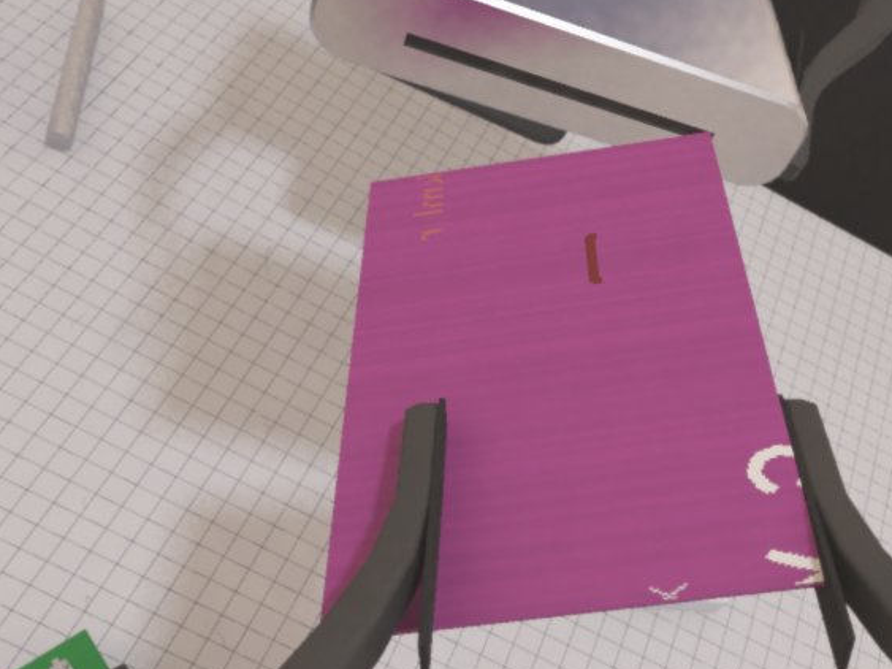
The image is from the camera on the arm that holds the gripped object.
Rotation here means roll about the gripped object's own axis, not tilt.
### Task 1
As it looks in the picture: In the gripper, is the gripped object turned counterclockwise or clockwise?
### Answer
counterclockwise
